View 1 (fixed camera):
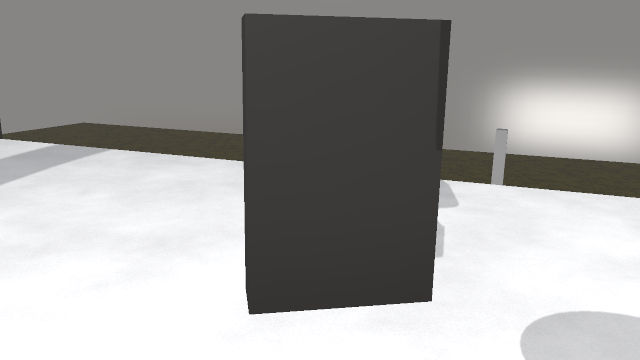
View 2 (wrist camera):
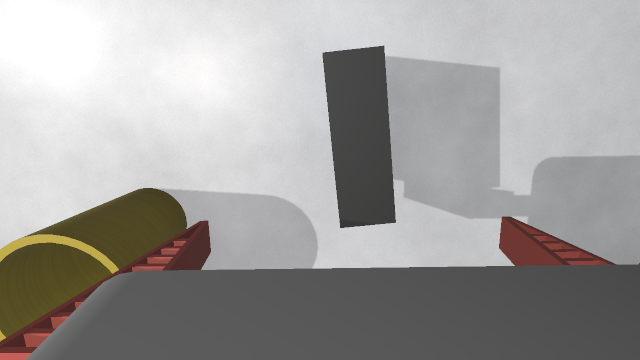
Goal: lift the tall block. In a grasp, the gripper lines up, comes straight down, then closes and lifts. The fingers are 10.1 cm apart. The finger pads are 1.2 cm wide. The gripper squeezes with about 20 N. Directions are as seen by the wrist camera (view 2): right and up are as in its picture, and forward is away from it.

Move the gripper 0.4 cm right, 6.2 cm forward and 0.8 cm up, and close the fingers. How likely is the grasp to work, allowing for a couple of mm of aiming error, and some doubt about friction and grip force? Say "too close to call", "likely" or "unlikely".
too close to call

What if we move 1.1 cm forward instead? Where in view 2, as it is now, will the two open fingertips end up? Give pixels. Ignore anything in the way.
(217, 232) and (488, 228)

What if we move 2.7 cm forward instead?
(226, 227) and (472, 224)

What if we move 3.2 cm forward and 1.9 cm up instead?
(229, 180) and (468, 177)

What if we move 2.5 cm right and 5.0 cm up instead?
(281, 94) and (572, 89)

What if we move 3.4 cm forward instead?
(229, 226) and (467, 222)

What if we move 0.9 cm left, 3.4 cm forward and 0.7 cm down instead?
(208, 241) and (444, 237)

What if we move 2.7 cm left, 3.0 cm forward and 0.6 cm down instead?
(164, 241) and (405, 238)

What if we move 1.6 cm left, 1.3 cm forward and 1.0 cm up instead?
(176, 206) and (442, 202)
